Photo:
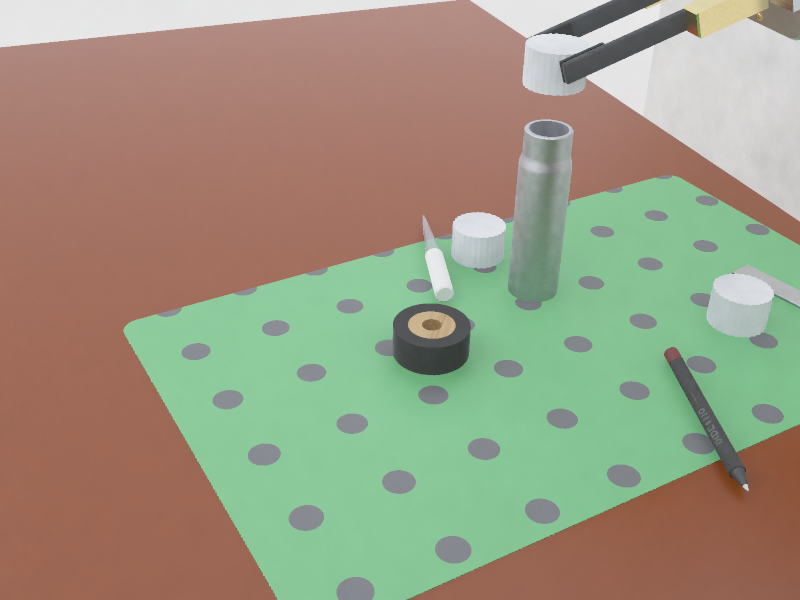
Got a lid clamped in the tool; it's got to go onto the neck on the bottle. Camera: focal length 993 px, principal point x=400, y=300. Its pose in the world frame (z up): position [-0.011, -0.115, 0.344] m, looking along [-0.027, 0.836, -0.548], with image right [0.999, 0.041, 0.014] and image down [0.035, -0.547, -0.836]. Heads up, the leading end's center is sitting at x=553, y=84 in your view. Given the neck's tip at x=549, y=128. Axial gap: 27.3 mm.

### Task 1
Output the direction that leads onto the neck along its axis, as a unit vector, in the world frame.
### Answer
[0.00, 0.00, -1.00]
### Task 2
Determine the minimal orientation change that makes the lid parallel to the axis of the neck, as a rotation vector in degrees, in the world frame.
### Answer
[0, 0, 0]
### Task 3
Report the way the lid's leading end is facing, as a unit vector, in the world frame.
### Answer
[0.00, 0.00, -1.00]
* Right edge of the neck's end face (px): x=572, y=130
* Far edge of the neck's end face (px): x=549, y=119
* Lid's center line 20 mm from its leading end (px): x=557, y=49
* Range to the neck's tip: 59.5 cm
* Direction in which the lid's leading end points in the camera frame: [-0.01, 0.84, 0.55]
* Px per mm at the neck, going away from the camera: 0.7
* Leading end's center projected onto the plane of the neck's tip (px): x=549, y=128
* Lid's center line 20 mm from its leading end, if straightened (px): x=557, y=49
